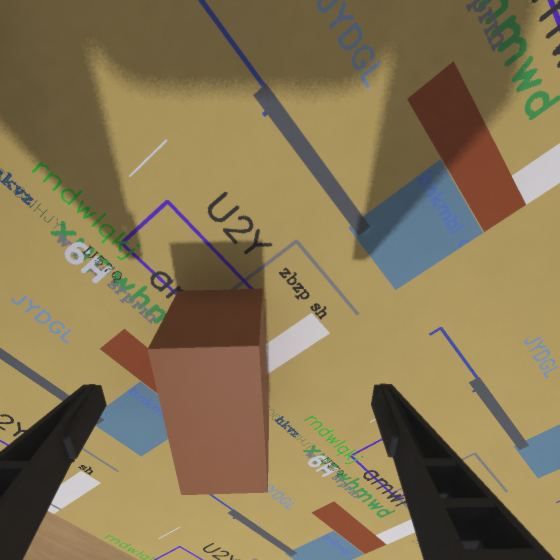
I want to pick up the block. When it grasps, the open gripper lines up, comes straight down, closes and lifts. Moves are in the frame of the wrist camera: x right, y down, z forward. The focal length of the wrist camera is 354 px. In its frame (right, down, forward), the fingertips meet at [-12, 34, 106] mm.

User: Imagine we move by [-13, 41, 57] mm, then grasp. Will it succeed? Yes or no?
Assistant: Yes

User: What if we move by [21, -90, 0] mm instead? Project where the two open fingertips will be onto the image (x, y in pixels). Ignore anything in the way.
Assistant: [175, 90] and [441, 94]

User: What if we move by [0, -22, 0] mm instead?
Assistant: [104, 320] and [372, 321]

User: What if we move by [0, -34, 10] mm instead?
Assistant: [120, 279] and [364, 280]

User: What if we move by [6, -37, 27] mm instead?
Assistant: [155, 272] and [368, 273]

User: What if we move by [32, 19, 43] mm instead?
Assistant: [231, 407] and [421, 406]

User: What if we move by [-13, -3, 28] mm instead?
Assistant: [106, 362] and [318, 362]

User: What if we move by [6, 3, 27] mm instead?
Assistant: [156, 379] and [369, 379]
